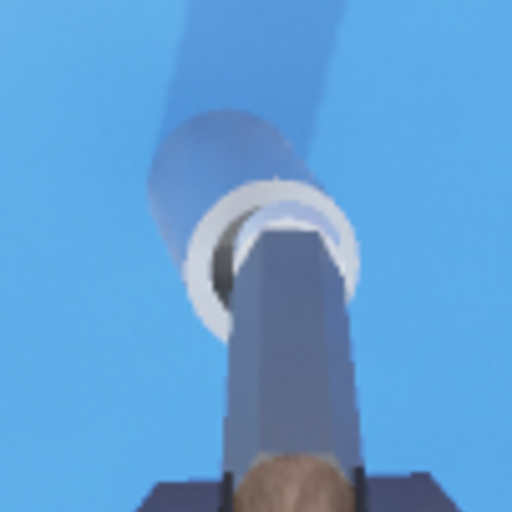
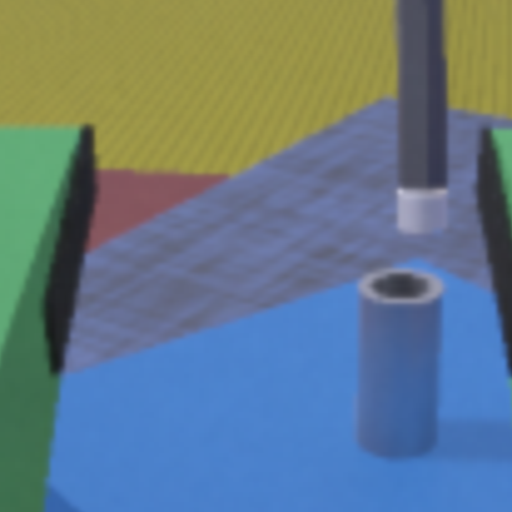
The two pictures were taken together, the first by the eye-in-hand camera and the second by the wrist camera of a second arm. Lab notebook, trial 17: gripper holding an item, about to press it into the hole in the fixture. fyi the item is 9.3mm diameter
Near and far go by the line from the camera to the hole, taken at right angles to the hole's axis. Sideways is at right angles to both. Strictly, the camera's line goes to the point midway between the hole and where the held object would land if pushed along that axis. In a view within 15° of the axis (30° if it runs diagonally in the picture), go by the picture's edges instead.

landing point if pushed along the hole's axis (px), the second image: (421, 283)
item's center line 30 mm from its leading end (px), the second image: (421, 68)
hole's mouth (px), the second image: (401, 286)
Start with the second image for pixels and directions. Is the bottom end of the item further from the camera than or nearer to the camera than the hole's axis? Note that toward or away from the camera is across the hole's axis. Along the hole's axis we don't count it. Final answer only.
further
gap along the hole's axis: 10.4 mm
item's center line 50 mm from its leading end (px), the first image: (292, 438)
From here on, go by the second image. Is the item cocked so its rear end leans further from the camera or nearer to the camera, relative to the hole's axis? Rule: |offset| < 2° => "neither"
further
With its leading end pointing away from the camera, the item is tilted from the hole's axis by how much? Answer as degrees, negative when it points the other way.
-9
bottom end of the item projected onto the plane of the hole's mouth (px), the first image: (270, 223)
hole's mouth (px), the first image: (272, 266)
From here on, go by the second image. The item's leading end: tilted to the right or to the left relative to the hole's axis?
right
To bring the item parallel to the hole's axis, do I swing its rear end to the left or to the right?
right
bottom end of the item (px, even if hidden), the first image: (288, 251)
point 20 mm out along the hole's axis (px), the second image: (403, 184)
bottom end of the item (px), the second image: (423, 232)
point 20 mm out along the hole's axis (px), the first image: (309, 327)
